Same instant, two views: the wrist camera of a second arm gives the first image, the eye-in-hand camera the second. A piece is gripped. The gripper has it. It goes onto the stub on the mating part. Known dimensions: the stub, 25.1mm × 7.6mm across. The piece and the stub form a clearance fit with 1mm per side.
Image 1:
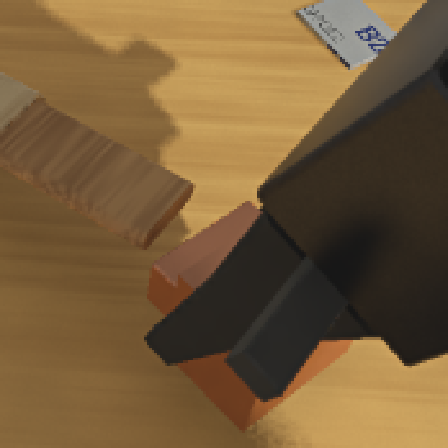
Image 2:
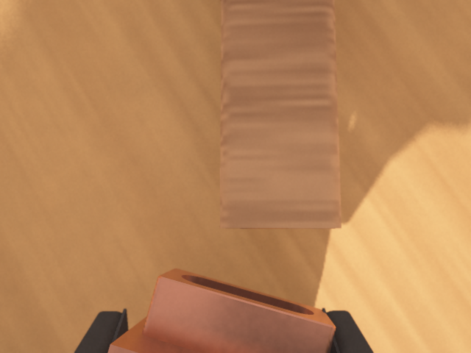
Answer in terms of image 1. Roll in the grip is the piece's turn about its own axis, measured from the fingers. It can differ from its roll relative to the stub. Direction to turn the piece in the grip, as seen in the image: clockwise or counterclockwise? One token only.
clockwise

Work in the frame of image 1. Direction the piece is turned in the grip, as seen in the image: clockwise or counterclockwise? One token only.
counterclockwise

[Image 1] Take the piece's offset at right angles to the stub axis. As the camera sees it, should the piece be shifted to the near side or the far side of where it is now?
the far side

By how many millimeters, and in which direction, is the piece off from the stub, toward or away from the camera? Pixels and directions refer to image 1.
6.3 mm toward the camera

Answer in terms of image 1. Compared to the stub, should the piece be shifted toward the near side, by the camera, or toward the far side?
Toward the far side, 6.3 mm.

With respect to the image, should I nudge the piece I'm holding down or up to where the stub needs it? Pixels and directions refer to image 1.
up

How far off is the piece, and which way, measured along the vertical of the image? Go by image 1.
3.8 mm toward the bottom

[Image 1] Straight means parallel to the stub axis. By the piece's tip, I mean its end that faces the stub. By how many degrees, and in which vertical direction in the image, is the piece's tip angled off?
12° up

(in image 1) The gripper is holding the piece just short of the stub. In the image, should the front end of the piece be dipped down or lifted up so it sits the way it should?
down

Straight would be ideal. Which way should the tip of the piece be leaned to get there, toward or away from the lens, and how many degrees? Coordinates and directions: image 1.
Toward the lens, 9°

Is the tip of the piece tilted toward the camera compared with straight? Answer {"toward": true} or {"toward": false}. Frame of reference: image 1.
{"toward": false}

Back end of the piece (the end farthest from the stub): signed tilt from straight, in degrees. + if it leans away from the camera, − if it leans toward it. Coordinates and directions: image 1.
-9°
